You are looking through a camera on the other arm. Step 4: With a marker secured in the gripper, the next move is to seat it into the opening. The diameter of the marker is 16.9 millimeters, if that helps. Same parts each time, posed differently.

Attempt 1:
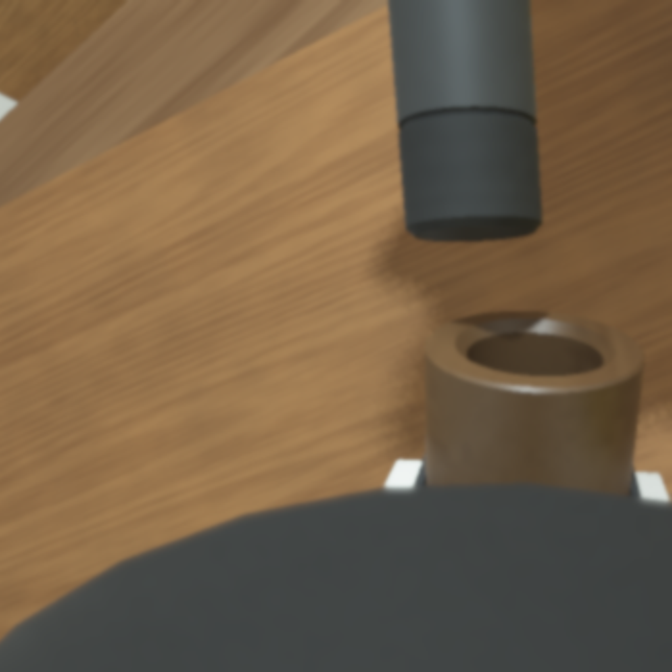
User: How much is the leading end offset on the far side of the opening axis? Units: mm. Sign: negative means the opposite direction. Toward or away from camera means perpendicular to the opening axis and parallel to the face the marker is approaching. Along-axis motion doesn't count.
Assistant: 4.9
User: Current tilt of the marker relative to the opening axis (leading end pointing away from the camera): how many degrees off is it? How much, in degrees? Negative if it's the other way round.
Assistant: -21
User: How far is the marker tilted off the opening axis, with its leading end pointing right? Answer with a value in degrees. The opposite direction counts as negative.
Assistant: 6
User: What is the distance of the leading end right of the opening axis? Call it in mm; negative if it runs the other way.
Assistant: -8.0
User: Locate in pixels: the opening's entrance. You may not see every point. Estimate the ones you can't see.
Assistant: (535, 345)
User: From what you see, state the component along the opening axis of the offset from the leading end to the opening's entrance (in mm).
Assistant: 12.3 mm

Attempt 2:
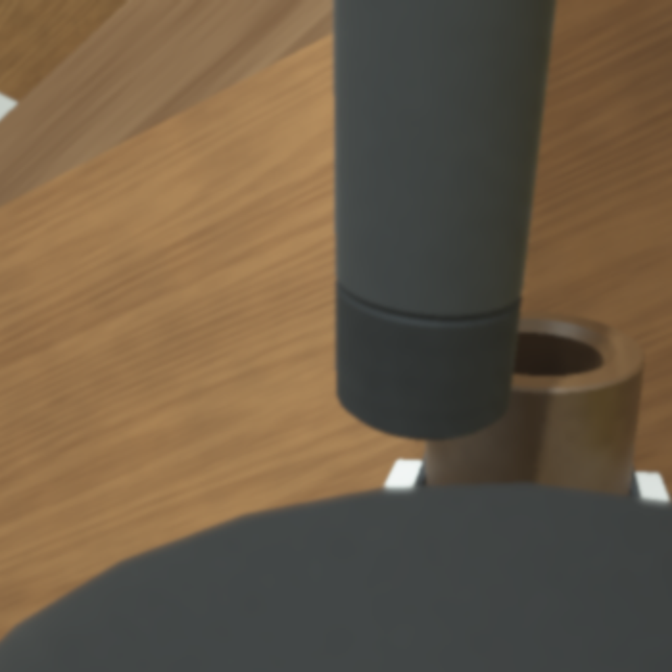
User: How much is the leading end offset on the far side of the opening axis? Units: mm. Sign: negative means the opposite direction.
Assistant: -23.6
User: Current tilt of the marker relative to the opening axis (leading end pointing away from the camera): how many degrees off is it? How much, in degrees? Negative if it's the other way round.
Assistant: 5
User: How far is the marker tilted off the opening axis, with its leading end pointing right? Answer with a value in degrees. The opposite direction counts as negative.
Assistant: -4
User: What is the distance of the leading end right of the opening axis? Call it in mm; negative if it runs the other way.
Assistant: -12.2
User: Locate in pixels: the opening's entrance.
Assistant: (535, 345)
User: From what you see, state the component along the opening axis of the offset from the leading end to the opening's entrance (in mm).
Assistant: 2.5 mm

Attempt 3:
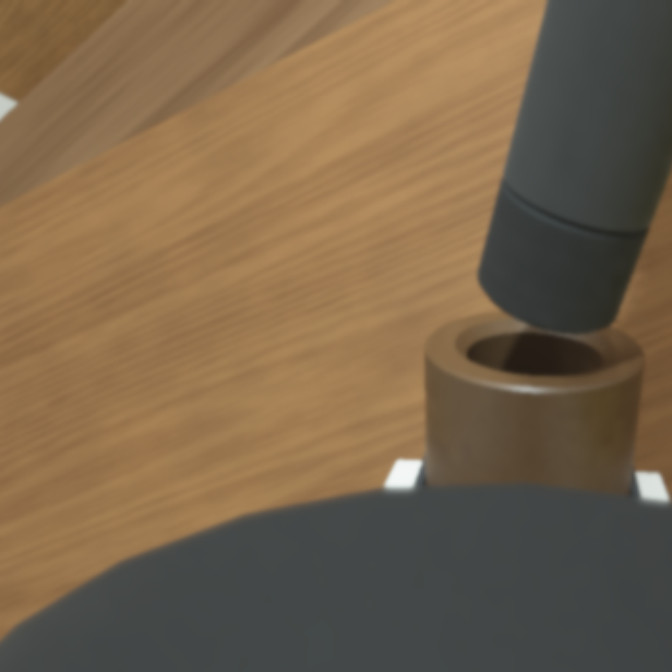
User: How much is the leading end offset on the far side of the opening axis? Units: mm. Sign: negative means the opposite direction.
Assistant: -5.5
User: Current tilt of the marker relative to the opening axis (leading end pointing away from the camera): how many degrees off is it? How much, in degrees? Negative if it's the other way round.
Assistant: 8
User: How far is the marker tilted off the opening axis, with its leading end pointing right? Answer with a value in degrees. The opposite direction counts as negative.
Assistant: -13
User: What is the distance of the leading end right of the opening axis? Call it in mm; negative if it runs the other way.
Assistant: 0.9
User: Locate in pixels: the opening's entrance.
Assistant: (535, 345)
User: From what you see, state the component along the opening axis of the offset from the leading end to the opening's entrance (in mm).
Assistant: 7.7 mm

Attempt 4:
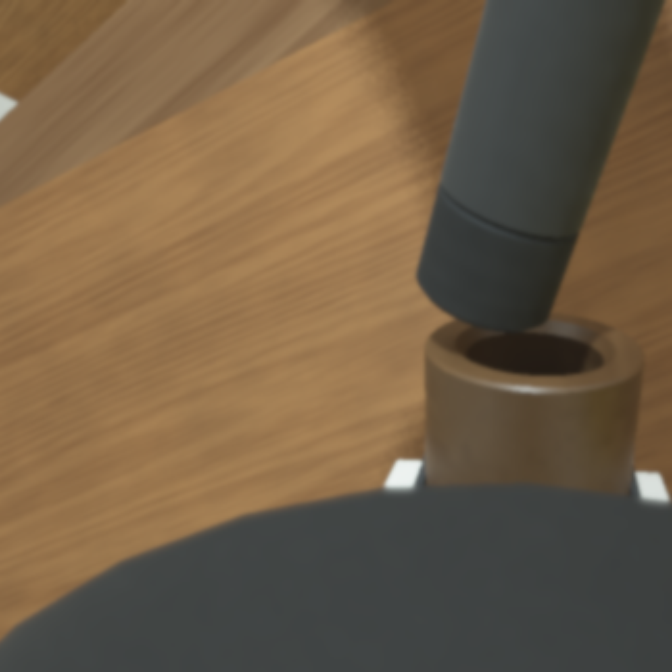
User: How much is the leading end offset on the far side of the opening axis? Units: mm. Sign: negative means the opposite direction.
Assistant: -0.3
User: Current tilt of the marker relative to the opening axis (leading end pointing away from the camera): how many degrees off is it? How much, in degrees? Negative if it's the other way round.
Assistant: 9
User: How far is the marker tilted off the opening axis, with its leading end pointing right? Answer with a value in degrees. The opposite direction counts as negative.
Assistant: -15
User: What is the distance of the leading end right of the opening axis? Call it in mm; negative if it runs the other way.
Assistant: -6.8
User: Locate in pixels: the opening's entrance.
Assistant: (535, 345)
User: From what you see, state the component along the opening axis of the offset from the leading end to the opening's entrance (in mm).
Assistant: 5.7 mm
